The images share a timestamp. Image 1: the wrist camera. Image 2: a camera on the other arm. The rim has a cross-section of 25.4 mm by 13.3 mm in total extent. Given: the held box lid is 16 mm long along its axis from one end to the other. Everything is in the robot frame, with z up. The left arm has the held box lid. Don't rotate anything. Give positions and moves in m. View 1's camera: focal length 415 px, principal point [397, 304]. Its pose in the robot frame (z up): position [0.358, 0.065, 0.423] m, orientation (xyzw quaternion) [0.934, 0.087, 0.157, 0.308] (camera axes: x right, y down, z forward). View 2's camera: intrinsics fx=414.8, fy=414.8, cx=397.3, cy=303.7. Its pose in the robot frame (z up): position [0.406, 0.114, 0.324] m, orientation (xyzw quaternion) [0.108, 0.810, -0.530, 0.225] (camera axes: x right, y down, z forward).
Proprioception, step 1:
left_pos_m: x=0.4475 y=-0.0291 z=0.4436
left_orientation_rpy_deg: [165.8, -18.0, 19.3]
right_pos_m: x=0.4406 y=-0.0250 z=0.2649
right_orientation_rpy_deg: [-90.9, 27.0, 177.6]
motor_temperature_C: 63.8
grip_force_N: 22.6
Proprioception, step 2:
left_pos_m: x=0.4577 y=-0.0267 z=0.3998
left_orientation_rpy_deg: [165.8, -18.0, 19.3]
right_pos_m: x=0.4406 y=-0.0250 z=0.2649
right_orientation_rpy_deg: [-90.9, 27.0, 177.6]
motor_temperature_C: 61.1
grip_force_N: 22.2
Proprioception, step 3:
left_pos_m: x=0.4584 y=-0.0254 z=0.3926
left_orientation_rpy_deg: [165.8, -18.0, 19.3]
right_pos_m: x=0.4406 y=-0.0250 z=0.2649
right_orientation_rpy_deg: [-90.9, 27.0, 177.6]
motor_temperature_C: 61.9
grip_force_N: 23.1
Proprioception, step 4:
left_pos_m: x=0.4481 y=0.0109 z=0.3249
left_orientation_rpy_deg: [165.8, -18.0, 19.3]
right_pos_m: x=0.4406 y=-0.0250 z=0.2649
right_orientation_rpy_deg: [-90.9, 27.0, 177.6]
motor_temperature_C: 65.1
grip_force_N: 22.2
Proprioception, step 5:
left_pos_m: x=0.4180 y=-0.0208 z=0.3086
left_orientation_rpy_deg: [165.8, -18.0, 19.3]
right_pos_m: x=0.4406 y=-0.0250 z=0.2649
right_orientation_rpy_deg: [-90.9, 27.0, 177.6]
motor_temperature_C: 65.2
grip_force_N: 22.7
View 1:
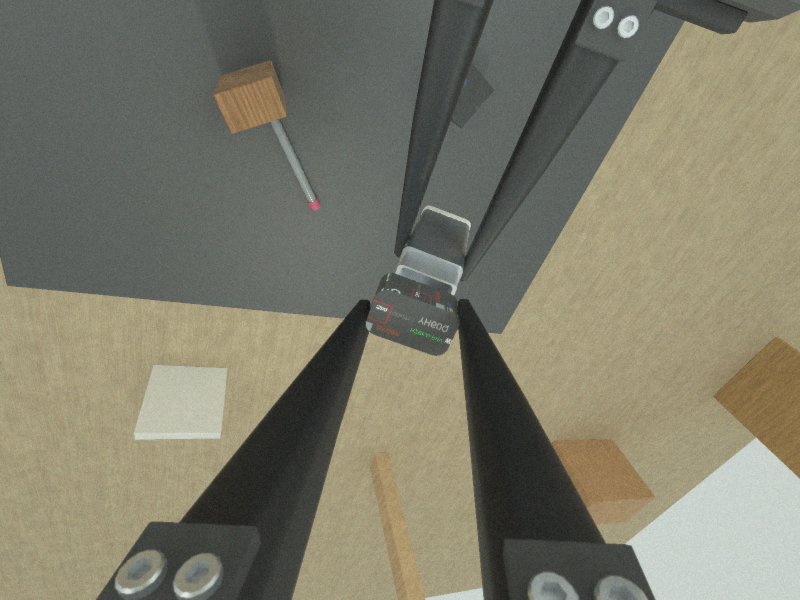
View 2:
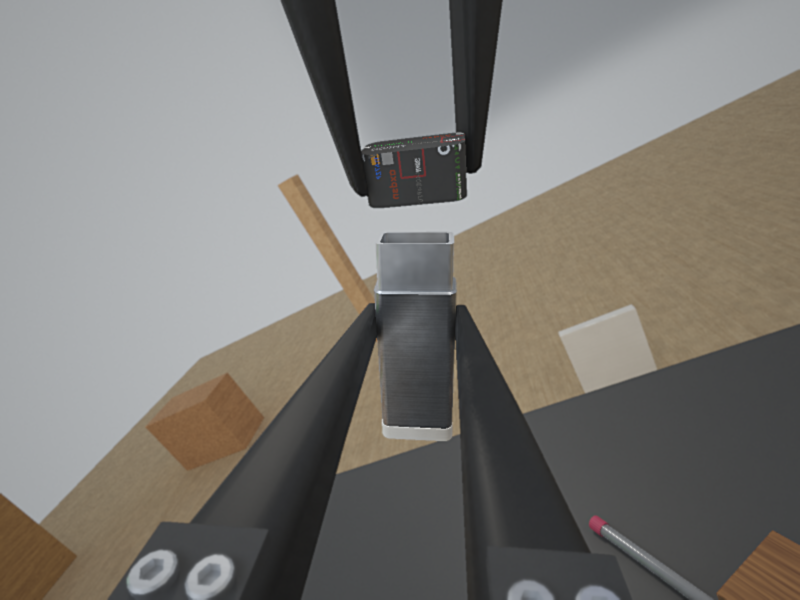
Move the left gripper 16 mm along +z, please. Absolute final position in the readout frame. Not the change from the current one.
x=0.4180 y=-0.0208 z=0.3246
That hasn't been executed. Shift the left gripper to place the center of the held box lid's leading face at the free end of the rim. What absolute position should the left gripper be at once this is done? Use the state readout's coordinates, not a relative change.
x=0.4252 y=-0.0209 z=0.2970
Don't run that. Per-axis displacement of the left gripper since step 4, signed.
x=-0.0301 y=-0.0317 z=-0.0163
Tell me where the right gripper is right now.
x=0.4406 y=-0.0250 z=0.2649
